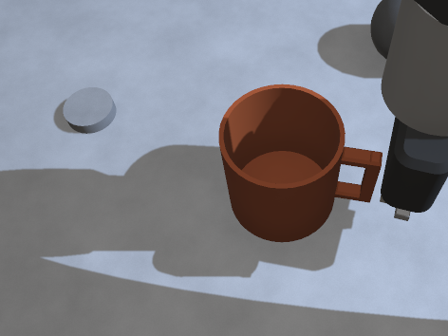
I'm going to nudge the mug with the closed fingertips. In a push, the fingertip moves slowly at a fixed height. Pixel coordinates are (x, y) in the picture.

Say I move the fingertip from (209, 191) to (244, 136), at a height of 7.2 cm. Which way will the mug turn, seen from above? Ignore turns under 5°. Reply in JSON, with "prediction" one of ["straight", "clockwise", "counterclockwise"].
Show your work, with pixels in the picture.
In the picture, it goes mostly up.
The center of mass is at (289, 172). Projected to the push's height, it's at (289, 147).
The push's line passes left of the center of mass.
Pushing up, left of the center of mass, turns it clockwise.
Answer: {"prediction": "clockwise"}
